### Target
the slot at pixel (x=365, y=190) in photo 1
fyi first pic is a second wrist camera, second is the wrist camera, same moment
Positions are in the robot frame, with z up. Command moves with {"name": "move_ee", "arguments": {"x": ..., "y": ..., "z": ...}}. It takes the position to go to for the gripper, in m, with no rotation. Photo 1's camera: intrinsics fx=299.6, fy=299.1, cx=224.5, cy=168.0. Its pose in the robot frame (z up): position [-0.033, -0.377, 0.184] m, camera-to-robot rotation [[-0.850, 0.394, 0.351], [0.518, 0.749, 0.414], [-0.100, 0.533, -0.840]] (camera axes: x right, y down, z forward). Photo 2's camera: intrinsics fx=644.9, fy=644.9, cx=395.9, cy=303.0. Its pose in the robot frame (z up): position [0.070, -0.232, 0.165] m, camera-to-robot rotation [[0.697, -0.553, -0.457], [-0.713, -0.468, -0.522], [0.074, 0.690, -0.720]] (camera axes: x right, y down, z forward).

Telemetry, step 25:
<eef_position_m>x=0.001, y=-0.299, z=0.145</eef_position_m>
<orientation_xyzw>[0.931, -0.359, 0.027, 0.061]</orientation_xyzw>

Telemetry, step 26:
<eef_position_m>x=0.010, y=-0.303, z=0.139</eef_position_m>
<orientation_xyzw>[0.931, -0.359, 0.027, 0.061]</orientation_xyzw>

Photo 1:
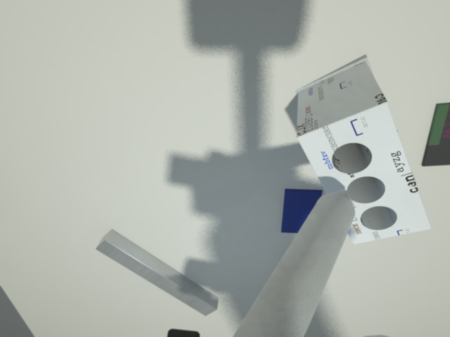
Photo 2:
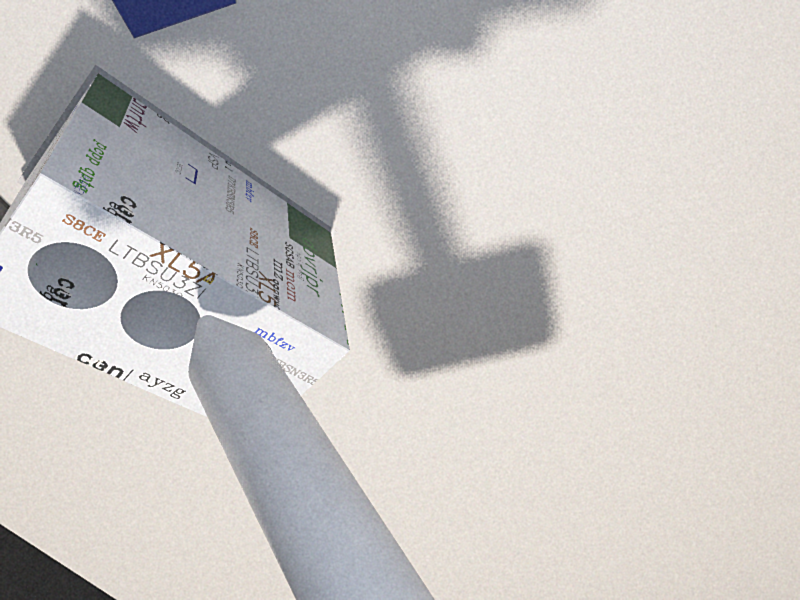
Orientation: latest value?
[0.931, -0.359, 0.027, 0.061]
